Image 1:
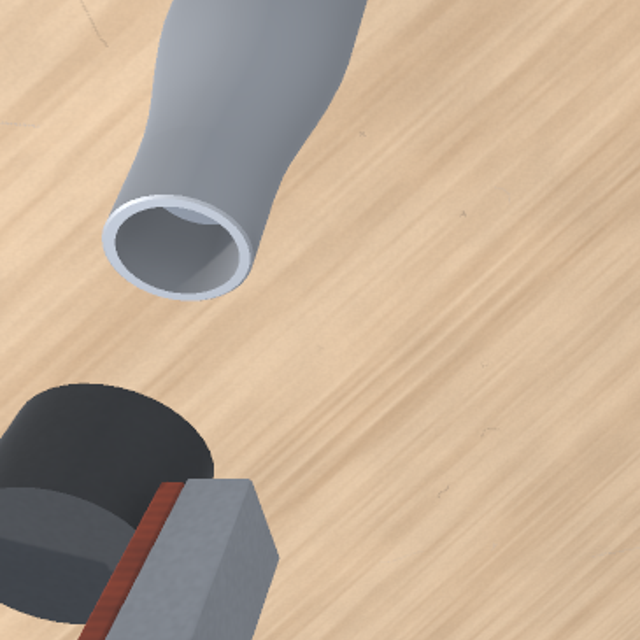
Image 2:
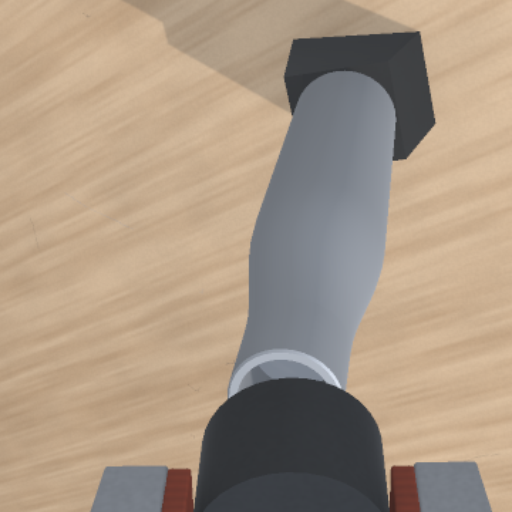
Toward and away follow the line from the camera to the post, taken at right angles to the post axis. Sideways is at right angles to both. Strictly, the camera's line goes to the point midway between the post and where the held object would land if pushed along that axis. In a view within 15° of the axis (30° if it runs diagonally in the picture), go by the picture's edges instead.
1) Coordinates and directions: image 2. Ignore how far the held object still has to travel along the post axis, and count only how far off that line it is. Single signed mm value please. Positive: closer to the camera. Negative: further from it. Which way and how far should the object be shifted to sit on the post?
-10.0
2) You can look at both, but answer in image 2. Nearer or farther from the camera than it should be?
nearer
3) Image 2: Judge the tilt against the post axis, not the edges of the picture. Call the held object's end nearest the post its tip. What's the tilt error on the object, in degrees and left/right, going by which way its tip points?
7° left
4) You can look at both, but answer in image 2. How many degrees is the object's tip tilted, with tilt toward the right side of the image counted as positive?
-7°
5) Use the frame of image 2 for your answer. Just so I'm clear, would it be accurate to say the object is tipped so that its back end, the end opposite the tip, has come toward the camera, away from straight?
No
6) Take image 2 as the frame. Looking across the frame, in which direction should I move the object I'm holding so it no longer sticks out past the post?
To the left.
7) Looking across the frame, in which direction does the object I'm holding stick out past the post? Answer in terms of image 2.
To the right.
